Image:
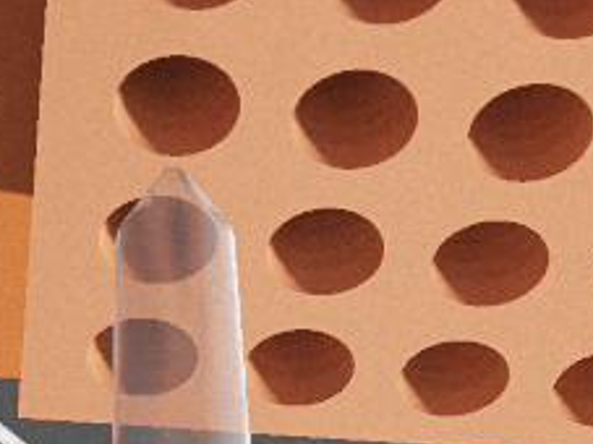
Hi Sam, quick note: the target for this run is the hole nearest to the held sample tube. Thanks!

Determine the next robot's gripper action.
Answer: It's lined up and straight, so guide it straight in.
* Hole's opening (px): (176, 106)
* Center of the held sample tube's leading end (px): (172, 177)
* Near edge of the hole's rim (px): (175, 55)
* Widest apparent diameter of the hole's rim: 127 px
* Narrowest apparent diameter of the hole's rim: 101 px
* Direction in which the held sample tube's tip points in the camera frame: [0.00, -0.60, 0.80]
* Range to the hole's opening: 18.3 cm
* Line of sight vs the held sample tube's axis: 39.1°
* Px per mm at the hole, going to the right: 8.5
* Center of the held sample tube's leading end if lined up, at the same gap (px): (179, 182)
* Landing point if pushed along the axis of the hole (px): (170, 101)
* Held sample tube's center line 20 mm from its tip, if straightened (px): (175, 305)
